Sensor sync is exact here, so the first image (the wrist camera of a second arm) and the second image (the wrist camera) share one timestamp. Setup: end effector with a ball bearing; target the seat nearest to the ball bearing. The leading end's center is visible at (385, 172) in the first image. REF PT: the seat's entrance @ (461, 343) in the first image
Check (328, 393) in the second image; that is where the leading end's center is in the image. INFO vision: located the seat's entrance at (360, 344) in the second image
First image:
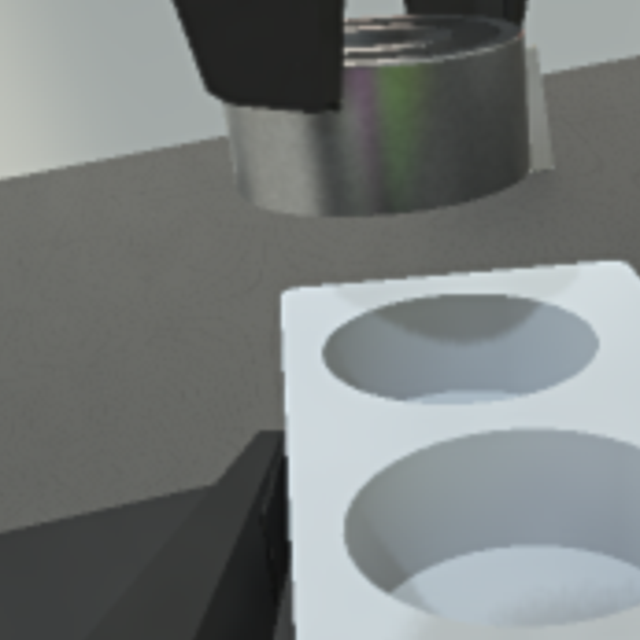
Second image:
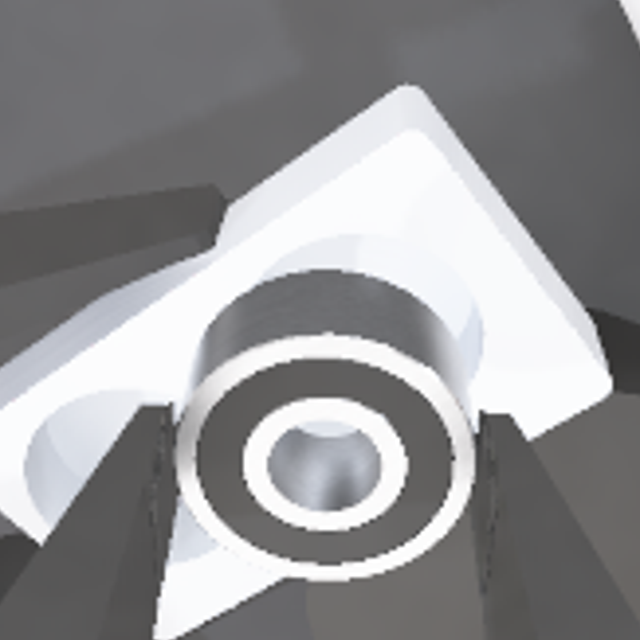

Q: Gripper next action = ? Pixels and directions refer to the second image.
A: Shift the ball bearing 0.4 cm right and 0.7 cm farther from the camera. Then slide it straight in.
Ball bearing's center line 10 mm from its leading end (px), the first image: (376, 92)
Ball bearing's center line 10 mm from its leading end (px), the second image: (326, 436)
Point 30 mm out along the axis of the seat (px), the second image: (361, 465)
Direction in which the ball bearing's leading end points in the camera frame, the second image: [0.01, -0.55, 0.84]
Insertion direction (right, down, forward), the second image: [0.00, -0.57, 0.82]
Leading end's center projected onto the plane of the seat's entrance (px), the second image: (331, 302)
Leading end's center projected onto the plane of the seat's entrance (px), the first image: (398, 346)
